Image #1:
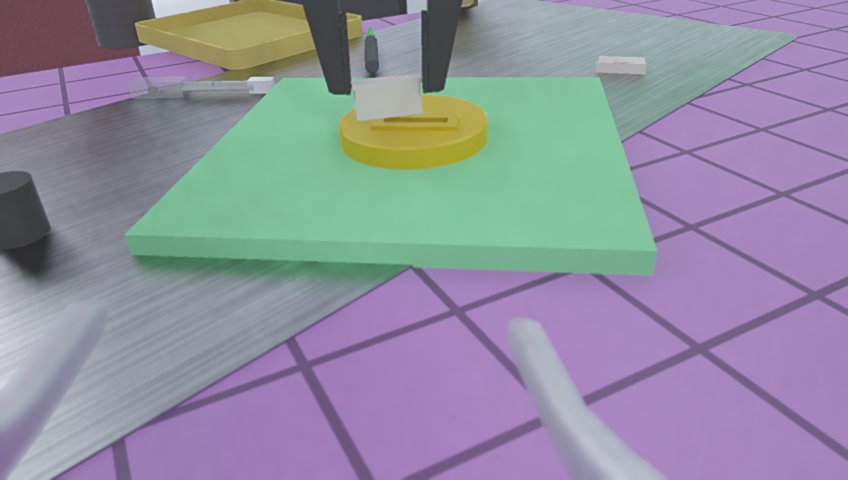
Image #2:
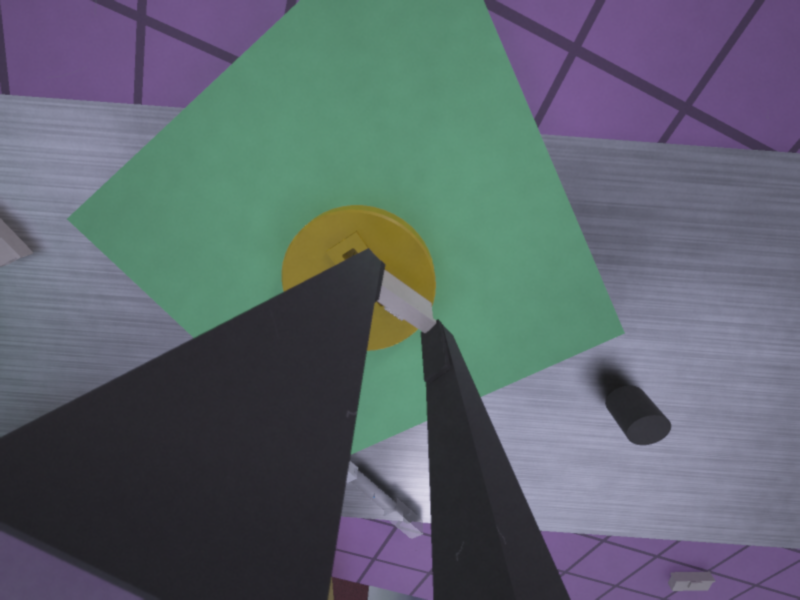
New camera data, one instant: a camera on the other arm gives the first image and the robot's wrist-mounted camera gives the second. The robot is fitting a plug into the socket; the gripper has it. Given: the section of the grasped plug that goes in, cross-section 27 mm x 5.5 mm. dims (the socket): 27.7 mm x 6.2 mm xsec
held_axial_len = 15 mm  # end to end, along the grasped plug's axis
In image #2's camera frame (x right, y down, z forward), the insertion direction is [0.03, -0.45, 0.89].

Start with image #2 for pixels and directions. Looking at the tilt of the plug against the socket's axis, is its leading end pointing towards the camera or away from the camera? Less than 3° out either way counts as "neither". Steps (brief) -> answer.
If it were straight, the plug would be seen about 25° from end-on
It's seen about 25° from end-on
Its back end leans 25 - 25 = 0°
So: neither

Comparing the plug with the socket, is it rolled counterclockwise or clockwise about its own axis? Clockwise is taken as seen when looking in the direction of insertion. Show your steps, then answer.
Across its leading end, its midline runs from [373, 269] to [427, 307]
Matched to the socket, that would run from [382, 262] to [419, 314]
So it's rolled about 20° counterclockwise
So: counterclockwise

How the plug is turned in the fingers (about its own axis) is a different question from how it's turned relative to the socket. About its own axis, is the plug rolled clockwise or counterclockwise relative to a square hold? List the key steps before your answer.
Across its leading end, its midline runs from [373, 269] to [427, 307]
Square in the fingers, that would run from [377, 265] to [423, 311]
So it's rolled about 10° counterclockwise
So: counterclockwise

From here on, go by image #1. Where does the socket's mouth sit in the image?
[415, 119]

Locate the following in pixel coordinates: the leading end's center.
[389, 115]

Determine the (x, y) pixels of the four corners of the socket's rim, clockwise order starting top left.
[385, 117], [448, 117], [446, 122], [382, 122]

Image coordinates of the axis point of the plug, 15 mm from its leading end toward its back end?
[386, 79]

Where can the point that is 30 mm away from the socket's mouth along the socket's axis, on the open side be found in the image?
[411, 49]

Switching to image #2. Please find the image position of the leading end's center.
[401, 289]

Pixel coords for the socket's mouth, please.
[367, 278]

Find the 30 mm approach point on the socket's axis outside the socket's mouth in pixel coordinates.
[357, 314]

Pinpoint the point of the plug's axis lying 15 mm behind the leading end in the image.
[400, 307]

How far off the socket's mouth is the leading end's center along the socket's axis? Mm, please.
5.9 mm

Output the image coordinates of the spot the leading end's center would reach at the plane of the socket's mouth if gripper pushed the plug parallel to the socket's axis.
[401, 283]

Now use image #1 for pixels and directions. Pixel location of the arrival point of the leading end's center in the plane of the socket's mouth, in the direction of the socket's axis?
[390, 128]

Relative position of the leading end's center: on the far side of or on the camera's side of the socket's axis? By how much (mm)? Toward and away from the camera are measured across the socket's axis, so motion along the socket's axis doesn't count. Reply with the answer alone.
camera's side, 8.9 mm
